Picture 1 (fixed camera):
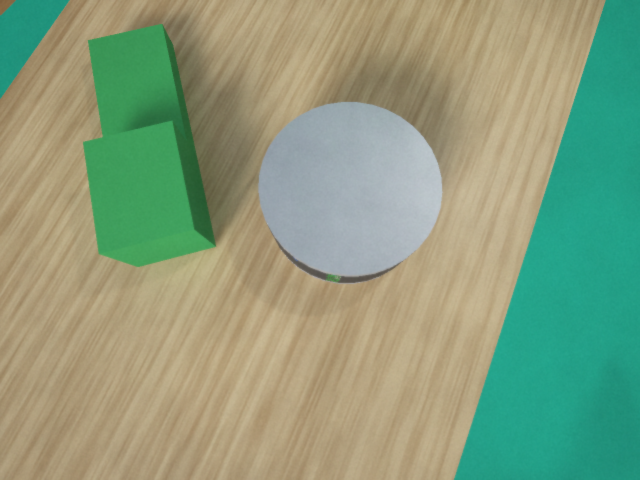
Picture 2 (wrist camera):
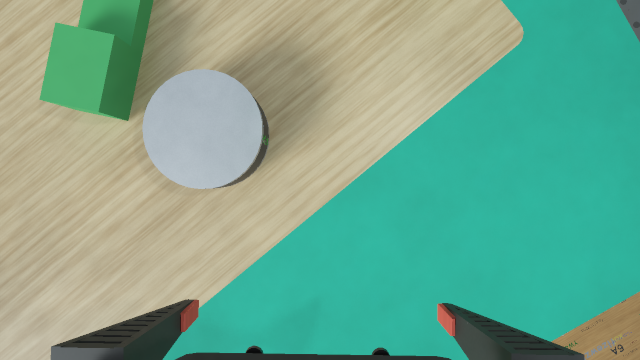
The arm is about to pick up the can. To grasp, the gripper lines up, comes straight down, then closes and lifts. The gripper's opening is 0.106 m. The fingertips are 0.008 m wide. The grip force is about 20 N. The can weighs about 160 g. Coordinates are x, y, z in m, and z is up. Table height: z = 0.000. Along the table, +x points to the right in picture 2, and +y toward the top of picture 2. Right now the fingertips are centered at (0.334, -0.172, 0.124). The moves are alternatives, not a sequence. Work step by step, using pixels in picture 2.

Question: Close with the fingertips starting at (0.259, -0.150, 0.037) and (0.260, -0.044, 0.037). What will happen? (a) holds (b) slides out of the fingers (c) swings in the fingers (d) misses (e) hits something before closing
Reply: Open fingertips: (211, 230) and (213, 79)
Their height above the table: 0.037 m
Way in: clear.
Between the pads: nothing. They close 0.002 m short of it.
Answer: d

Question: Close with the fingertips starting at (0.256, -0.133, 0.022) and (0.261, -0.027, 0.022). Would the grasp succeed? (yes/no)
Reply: Open fingertips: (214, 203) and (221, 61)
Their height above the table: 0.022 m
Way in: clear.
The fingers overlap it by 0.013 m from their tips.
Width at the pads: 0.083 m
Once gripped, the pads press on it about 5° from head-on.
Weight: about 160 g
Center of mass: (210, 132), 0.007 m horizontally from the middle of where it's gripped
The pads can hold that.
Answer: yes

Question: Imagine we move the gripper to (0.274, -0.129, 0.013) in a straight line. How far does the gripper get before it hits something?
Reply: Path of the gripper's tip: (318, 309) to (241, 197)
Height above the table: 0.124 m to 0.013 m
Nothing is in the way.
Answer: All the way

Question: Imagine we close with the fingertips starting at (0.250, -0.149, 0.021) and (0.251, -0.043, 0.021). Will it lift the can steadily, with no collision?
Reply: Open fingertips: (207, 224) and (208, 83)
Their height above the table: 0.021 m
Way in: a finger hits the can at (197, 75).
Answer: No

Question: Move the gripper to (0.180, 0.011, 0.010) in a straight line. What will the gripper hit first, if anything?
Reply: Path of the gripper's tip: (318, 309) to (122, 18)
Height above the table: 0.124 m to 0.010 m
After 0.203 m, a finger hits the stepped plastic block at (73, 65).
Answer: The stepped plastic block

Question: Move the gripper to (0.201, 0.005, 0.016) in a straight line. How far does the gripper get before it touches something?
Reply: Path of the gripper's tip: (318, 309) to (144, 23)
Height above the table: 0.124 m to 0.016 m
After 0.200 m, a finger hits the stepped plastic block at (87, 61).
Answer: About 0.200 m
